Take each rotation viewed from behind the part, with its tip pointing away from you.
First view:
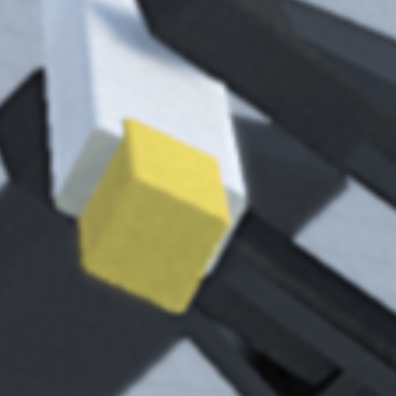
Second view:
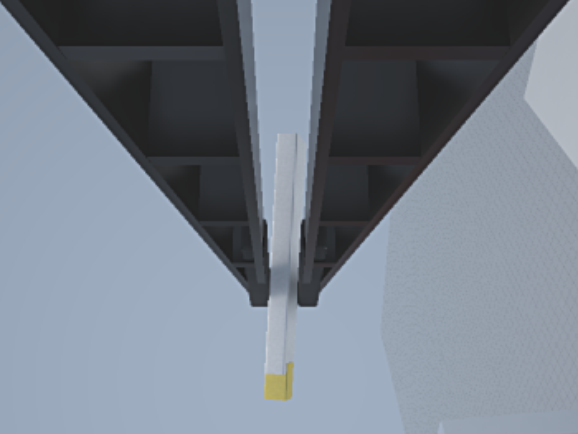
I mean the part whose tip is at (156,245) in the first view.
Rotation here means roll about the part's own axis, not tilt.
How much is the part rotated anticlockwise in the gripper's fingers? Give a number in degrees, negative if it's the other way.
-16
